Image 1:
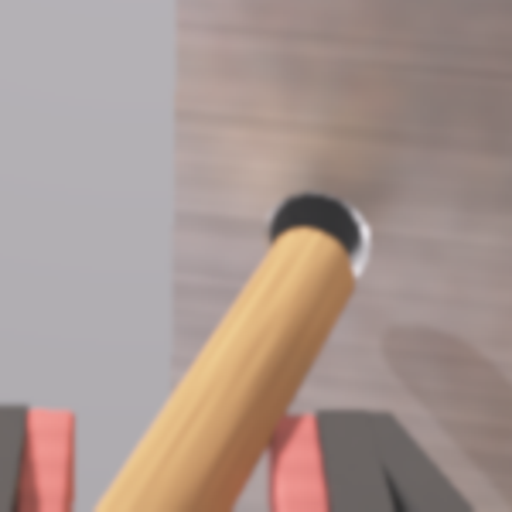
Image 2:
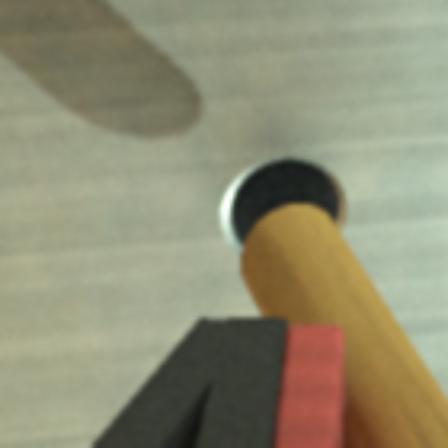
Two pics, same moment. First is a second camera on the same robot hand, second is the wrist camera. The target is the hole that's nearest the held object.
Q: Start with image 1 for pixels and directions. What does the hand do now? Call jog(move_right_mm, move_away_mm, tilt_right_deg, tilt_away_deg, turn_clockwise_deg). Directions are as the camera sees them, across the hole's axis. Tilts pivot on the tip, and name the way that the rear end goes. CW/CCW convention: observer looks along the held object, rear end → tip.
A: jog(-0.1, 0.0, 13, -2, 0)
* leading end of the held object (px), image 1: [312, 270]
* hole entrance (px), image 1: [315, 240]
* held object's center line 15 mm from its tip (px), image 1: [217, 425]
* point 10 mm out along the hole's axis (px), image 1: [300, 338]
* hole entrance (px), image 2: [284, 213]
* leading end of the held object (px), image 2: [289, 253]
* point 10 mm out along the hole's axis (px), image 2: [305, 338]
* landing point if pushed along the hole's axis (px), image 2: [283, 214]
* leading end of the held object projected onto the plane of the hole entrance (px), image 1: [317, 240]
